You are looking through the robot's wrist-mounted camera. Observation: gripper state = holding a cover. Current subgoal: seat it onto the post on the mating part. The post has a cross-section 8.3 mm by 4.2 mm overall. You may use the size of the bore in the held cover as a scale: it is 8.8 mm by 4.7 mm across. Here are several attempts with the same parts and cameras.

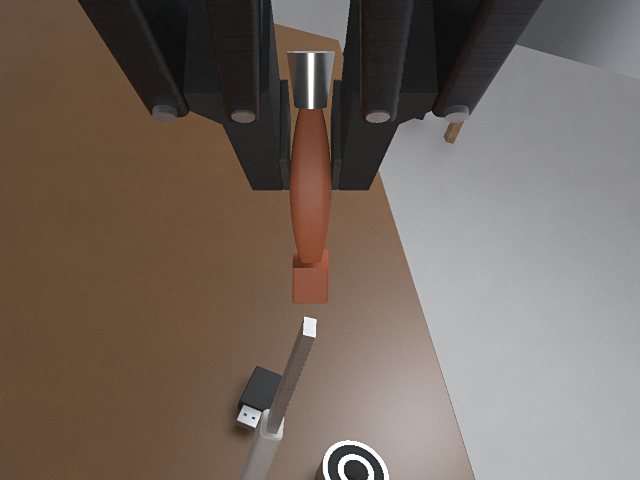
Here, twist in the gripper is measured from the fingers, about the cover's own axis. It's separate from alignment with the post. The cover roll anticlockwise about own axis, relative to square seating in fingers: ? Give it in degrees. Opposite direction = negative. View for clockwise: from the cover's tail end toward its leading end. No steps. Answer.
0
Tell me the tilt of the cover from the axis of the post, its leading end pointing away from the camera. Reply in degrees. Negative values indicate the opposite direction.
-12
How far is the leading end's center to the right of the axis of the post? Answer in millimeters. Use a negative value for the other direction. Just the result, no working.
-3.5
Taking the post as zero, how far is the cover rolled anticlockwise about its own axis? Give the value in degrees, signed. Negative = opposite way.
0
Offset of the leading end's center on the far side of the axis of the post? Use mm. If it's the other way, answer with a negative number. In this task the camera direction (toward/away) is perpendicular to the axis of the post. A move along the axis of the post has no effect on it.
-1.1

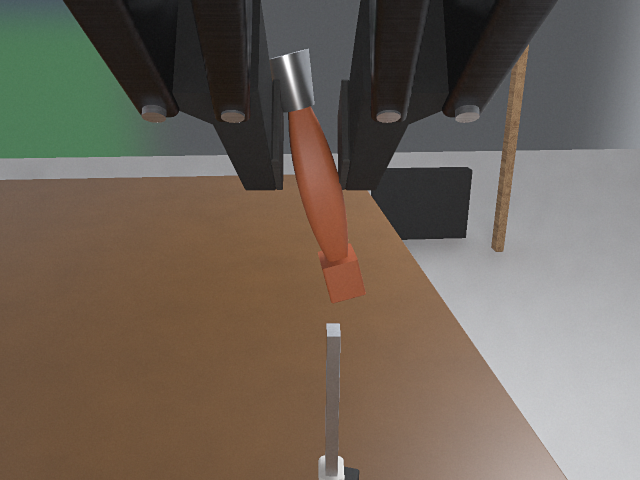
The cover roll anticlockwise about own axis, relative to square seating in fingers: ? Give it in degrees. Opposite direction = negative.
+5
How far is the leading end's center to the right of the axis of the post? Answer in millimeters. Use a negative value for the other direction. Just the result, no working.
+3.5
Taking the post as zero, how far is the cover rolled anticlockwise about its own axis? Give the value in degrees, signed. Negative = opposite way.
+6
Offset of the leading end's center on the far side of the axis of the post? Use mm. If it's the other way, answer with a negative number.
+1.2

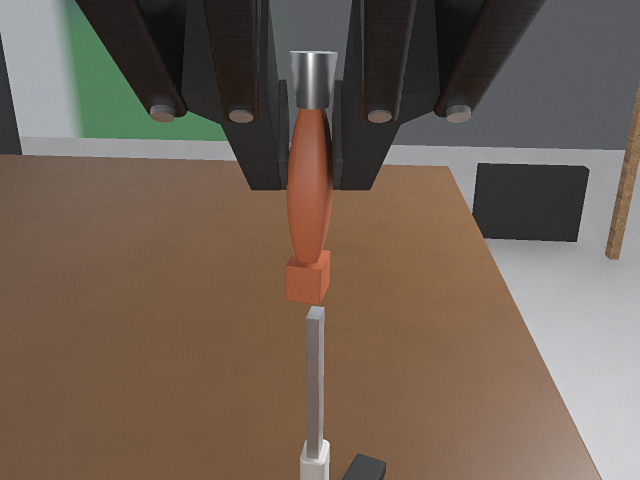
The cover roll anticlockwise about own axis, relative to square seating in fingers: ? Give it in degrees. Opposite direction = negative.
-13
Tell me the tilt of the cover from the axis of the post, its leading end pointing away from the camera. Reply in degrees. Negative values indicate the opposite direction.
0
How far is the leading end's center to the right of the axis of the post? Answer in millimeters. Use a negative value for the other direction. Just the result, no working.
-2.3
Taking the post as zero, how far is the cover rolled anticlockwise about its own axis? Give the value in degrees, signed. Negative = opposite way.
-1
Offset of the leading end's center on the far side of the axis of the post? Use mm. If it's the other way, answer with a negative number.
+0.5

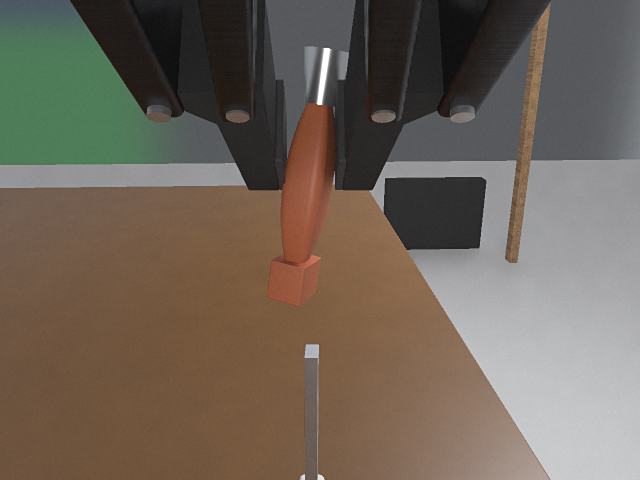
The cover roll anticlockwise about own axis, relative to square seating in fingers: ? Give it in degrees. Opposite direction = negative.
-19
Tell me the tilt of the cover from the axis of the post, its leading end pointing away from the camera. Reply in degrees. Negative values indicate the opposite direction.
-5
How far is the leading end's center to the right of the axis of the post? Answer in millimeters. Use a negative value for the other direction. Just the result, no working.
-6.1
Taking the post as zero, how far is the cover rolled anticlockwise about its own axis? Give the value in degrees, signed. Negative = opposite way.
-17
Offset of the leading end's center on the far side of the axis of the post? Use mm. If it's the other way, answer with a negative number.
-3.3

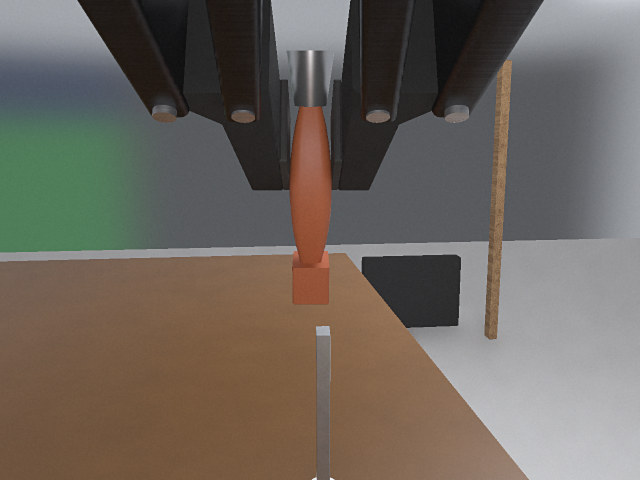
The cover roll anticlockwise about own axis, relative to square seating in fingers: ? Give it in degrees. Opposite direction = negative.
0
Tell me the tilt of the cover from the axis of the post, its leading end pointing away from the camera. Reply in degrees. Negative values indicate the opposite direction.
+8
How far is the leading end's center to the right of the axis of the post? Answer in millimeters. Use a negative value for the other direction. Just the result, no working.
-3.7
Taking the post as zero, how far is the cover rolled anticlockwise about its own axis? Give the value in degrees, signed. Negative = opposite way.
0
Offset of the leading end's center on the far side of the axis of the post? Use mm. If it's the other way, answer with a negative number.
0.0

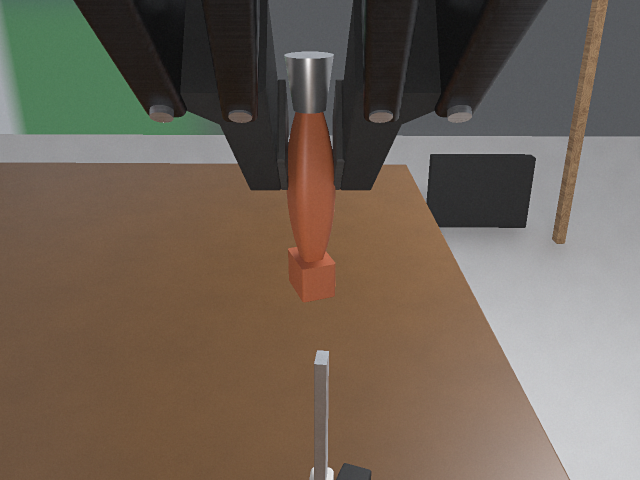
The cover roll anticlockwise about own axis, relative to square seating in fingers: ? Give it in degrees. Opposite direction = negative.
+19
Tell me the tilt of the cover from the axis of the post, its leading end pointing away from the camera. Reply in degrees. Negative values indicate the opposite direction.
+4
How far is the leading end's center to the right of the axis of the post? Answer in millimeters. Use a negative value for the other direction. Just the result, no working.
-3.4
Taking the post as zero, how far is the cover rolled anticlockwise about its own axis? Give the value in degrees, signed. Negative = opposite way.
+27
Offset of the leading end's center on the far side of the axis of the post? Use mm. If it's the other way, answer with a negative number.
-3.9

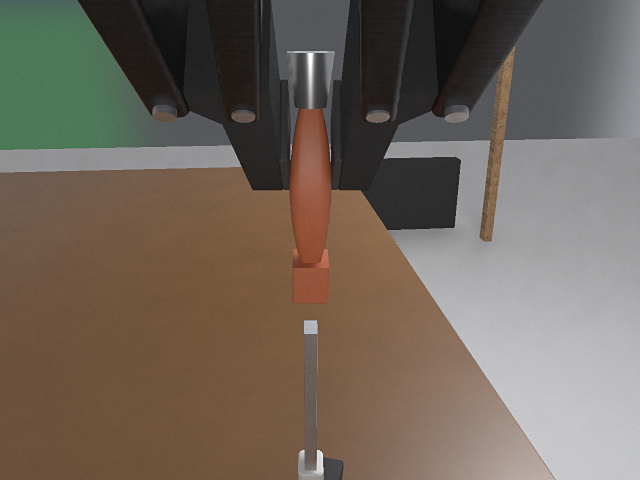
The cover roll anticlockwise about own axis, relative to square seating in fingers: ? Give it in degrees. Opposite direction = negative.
0
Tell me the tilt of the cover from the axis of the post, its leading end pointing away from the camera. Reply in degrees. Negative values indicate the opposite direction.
0
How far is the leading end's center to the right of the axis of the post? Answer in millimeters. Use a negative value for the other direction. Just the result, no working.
0.0
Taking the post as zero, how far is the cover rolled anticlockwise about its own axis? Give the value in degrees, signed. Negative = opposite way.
0
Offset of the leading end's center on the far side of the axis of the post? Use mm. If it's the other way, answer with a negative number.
0.0
